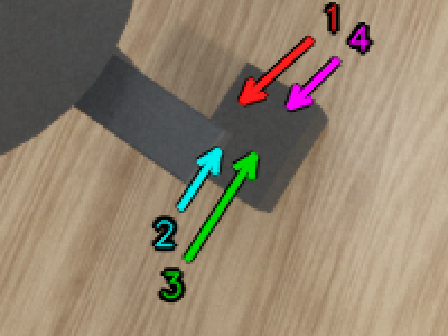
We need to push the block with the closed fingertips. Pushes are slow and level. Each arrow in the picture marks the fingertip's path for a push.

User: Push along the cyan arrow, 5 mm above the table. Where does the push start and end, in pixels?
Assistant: From (181, 207) to (217, 152)

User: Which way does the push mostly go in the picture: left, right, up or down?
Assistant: up

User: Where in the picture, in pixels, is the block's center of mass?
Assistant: (259, 140)

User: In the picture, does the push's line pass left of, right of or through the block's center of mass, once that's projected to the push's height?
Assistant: Left of it

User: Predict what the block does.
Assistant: It slides, and turns clockwise by about 15° (seen from above).
